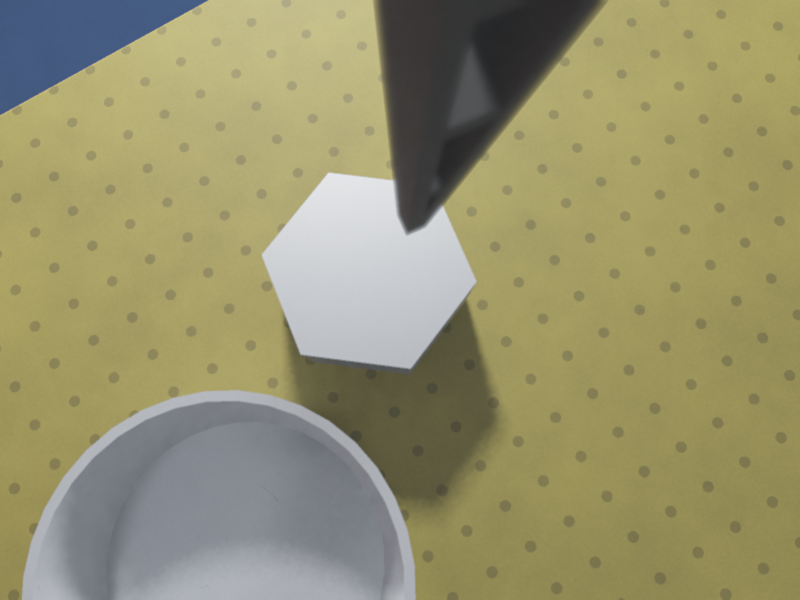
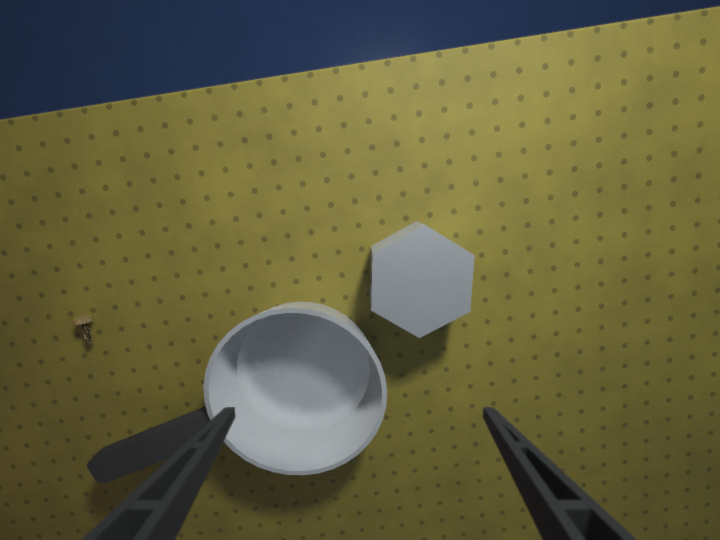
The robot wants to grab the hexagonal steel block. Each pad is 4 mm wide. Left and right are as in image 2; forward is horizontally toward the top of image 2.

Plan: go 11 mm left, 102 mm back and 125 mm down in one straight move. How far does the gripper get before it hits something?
All the way
